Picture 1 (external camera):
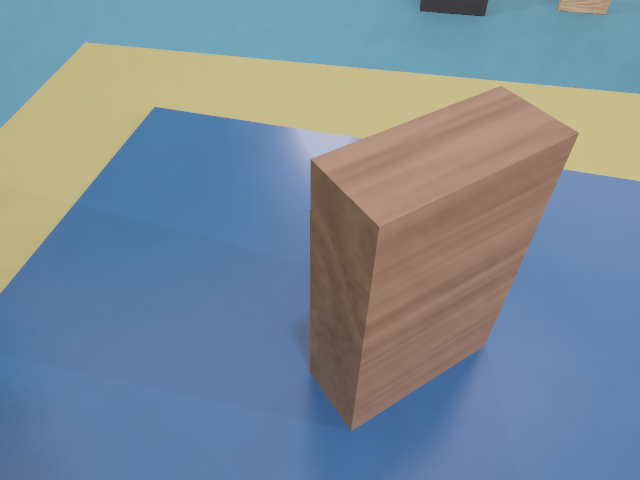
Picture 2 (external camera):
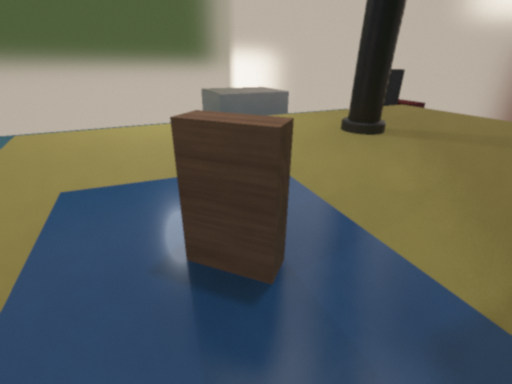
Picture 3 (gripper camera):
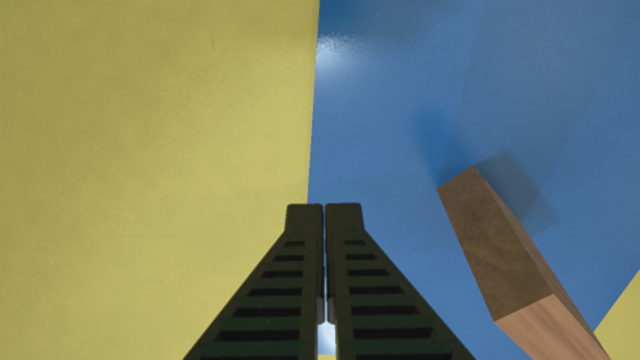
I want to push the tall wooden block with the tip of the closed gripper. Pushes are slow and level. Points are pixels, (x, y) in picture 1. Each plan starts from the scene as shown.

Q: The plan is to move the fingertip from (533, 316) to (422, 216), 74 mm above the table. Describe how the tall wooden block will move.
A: It starts to tip over.

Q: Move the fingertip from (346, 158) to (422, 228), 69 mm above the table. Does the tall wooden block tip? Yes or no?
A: Yes
